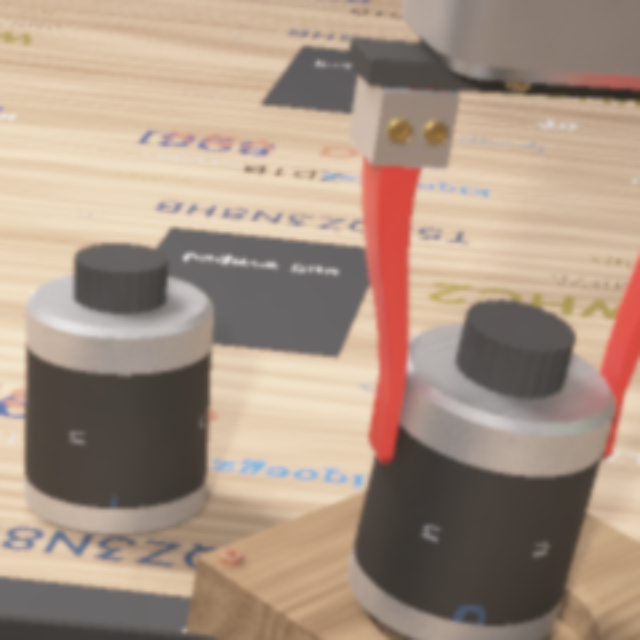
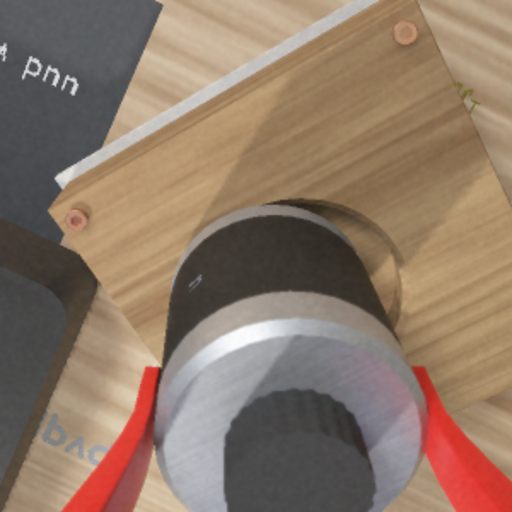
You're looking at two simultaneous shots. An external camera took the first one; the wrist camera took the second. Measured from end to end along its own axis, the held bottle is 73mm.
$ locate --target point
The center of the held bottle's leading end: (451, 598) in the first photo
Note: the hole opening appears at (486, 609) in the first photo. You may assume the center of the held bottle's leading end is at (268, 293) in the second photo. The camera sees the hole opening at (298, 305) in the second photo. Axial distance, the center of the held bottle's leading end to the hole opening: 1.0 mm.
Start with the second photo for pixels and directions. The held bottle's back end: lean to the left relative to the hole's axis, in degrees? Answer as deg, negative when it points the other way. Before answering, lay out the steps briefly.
Leading end at (268, 293)
50 mm back along its center line: (287, 409)
If it were straight, that would be at (277, 409)
The difference has a component of 9.2 px to the right
At about 5.1 px/mm, that's 9.2 / 5.1 = 1.8 mm
Its back end leans asin(1.8 / 50) = 2° that way, so its leading end points to the left
Answer: -2

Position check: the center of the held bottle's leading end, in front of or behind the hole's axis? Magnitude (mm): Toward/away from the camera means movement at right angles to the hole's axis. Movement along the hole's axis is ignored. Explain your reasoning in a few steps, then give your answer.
The second photo: leading end at (268, 293), hole at (298, 305)
The first photo: leading end at (451, 598), hole at (486, 609)
Let g be the gap along the axis, d the offset away from the second photo's camera, and s the offset to the right in the second photo
s ≈ -7.3 mm
In the second photo it looks -4.1 mm out along the axis: 0.47 g + 0.88 d + 0.04 s = -4.1
In the first photo it looks 0.9 mm out along the axis: 0.85 g - 0.44 d + 0.29 s = 0.9
Solving: g = 1.0 mm, d = -4.9 mm
Answer: 4.9 mm in front
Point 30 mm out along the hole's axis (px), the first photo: (510, 501)
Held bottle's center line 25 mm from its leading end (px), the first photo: (474, 508)
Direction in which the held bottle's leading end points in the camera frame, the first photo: [-0.24, 0.87, 0.43]
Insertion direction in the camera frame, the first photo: [-0.20, 0.87, 0.44]
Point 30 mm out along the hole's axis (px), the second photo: (308, 367)
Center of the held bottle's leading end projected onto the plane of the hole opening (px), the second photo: (268, 291)
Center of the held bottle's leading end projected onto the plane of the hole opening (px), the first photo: (450, 601)
